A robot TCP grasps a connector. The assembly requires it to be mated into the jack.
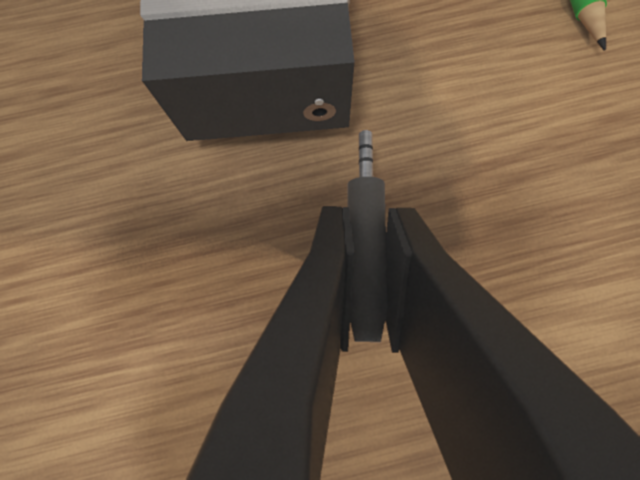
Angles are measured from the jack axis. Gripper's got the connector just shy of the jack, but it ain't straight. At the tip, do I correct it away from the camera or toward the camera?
Toward
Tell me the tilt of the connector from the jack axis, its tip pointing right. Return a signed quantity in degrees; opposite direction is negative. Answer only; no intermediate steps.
+6
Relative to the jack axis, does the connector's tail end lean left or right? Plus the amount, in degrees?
Left, 6°
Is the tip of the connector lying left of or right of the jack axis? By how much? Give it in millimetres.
Right, 11.0 mm
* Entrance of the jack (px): x=319, y=112
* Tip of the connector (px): x=365, y=132
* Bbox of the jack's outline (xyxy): [311, 107, 327, 116]
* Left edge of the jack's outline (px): x=311, y=113
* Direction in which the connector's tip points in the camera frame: [0.02, -0.96, 0.26]
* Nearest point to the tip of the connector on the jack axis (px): x=321, y=135
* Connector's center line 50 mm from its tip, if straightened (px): x=389, y=336
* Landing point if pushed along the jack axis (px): x=362, y=108
